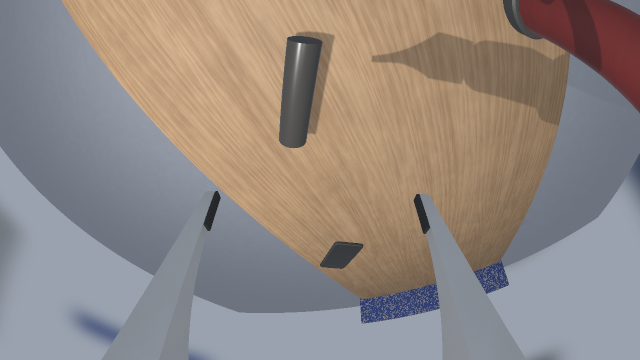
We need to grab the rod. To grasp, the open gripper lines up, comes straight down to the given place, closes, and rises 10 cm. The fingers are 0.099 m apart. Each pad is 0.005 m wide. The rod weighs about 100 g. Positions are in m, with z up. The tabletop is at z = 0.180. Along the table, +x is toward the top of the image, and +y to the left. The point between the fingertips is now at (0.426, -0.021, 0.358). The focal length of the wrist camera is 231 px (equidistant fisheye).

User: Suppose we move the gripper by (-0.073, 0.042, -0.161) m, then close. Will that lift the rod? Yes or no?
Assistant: Yes
